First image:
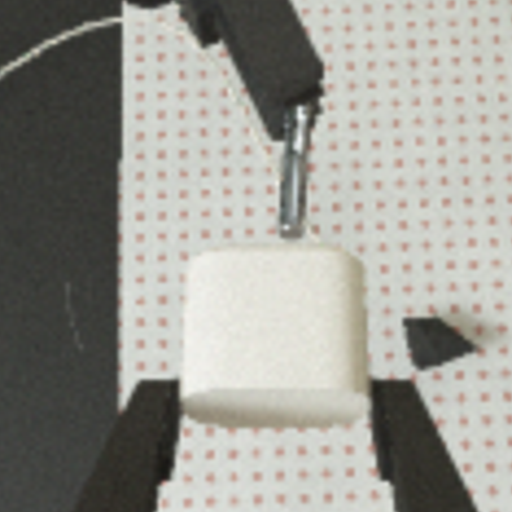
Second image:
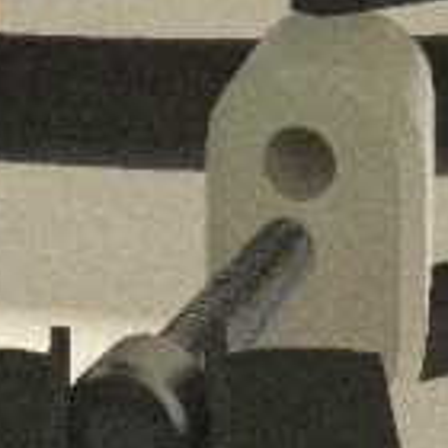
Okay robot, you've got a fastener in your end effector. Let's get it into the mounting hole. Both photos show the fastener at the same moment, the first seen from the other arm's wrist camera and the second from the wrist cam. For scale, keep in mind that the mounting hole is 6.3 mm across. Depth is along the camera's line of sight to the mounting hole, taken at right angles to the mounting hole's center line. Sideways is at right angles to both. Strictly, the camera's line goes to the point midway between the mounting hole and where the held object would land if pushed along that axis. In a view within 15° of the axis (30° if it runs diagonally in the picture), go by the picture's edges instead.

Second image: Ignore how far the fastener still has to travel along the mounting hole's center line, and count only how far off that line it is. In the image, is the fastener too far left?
No

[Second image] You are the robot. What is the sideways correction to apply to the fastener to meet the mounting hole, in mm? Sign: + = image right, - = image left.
-2 mm

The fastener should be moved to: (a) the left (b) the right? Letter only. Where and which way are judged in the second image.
a

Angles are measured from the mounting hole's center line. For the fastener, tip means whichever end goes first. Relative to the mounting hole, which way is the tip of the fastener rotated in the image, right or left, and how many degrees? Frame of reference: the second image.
Right, 8 degrees

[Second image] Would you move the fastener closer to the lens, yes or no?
Yes

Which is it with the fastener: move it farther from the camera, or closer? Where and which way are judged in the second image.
Move it closer to the camera, 4 mm.

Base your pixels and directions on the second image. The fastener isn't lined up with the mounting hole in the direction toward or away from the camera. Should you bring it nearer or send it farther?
Nearer
